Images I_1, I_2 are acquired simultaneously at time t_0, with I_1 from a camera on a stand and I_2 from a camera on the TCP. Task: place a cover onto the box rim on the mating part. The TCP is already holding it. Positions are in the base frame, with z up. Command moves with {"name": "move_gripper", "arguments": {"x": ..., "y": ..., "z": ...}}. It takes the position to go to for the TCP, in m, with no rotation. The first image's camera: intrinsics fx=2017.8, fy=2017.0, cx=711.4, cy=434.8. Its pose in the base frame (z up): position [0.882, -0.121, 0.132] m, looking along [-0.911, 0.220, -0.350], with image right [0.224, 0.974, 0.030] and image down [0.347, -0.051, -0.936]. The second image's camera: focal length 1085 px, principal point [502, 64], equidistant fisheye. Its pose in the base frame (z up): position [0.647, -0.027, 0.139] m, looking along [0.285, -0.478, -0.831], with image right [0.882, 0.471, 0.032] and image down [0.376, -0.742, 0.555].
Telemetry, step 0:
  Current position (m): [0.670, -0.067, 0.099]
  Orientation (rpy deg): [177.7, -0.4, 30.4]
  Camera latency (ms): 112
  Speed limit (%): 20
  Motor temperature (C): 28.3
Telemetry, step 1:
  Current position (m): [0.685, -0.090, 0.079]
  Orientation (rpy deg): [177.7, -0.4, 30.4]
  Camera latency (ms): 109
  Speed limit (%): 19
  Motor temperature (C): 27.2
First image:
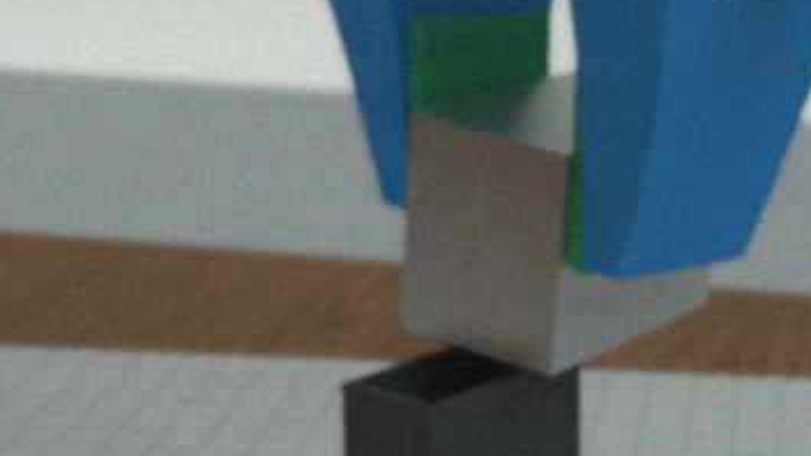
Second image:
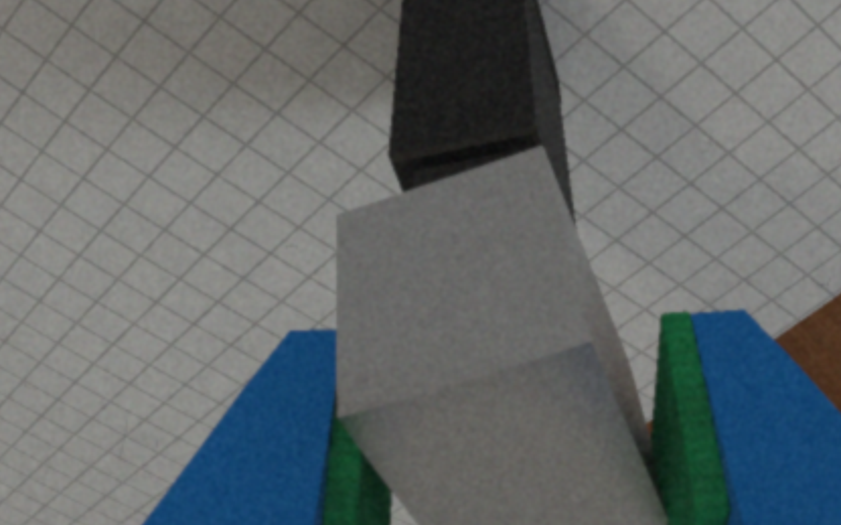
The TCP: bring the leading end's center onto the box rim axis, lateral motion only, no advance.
{"name": "move_gripper", "arguments": {"x": 0.691, "y": -0.101, "z": 0.079}}
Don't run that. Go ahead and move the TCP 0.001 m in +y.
{"name": "move_gripper", "arguments": {"x": 0.685, "y": -0.089, "z": 0.079}}
